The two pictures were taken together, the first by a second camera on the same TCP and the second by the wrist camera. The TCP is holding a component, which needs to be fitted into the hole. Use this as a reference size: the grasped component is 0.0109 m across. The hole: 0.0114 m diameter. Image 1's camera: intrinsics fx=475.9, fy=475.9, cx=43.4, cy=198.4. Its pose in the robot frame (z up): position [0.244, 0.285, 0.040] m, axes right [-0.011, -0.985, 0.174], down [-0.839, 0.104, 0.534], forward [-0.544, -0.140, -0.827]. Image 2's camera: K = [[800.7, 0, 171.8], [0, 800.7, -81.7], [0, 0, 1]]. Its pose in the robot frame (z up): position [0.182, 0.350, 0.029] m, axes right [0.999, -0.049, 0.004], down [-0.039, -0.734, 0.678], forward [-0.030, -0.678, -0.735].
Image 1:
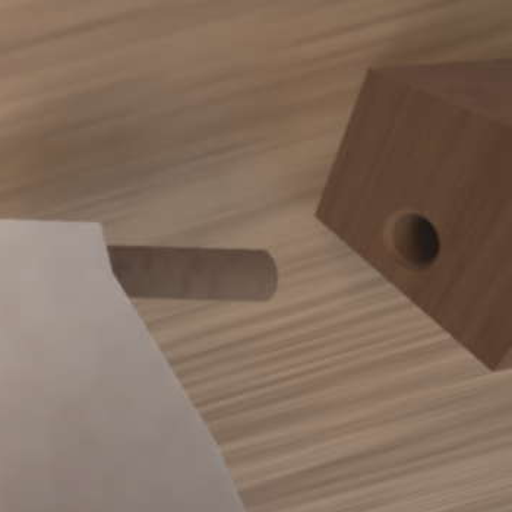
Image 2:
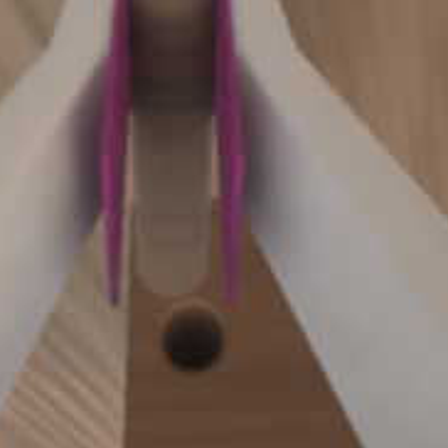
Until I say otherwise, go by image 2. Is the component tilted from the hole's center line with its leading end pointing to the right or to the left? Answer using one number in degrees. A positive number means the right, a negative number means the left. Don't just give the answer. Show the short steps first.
Leading end at (172, 266)
30 mm back along its center line: (172, 130)
If it were straight, that would be at (160, 163)
The difference has a component of 14.6 px to the right
At about 7.63 px/mm, that's 14.6 / 7.63 = 1.9 mm
Its rear end leans asin(1.9 / 30) = 4° that way, so its leading end points to the left
Final answer: -4
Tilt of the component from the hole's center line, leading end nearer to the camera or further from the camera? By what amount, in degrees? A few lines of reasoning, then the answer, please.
If it were straight, the component would be seen about 24° from end-on
It's seen about 34° from end-on
Its rear end leans 34 - 24 = 10° further from the camera, so its leading end points nearer to the camera
Final answer: Nearer, 10°
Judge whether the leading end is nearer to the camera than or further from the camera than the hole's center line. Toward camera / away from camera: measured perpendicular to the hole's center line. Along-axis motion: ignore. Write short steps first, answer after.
Image 2: leading end at (172, 266), hole at (192, 335)
Image 1: leading end at (266, 275), hole at (409, 239)
Let g be the gap along the axis, d the offset away from image 2's camera, and s the offset to the right in image 2
s ≈ -2.3 mm
In image 2 it looks 9.6 mm out along the axis: 0.34 g + 0.94 d + 0.02 s = 9.6
In image 1 it looks 25.1 mm out along the axis: 0.71 g + 0.55 d - 0.44 s = 25.1
Solving: g = 36.1 mm, d = -2.8 mm
Final answer: Nearer
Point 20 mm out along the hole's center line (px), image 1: (328, 250)
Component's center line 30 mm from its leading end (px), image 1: (122, 271)
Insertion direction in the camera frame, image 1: [0.98, -0.10, 0.14]
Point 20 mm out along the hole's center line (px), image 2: (188, 290)
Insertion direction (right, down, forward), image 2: [0.05, 0.73, 0.68]
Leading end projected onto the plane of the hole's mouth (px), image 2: (181, 352)
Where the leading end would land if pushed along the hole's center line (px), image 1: (416, 255)
